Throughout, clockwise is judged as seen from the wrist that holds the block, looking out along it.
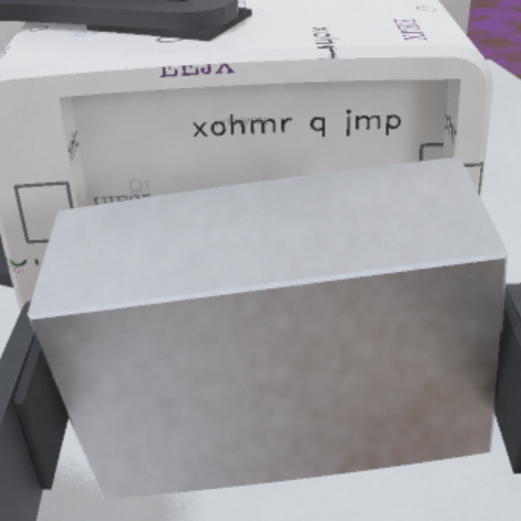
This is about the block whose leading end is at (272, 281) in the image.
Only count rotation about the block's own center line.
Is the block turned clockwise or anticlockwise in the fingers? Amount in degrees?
5 deg anticlockwise
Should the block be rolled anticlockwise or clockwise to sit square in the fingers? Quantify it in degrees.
5 deg clockwise
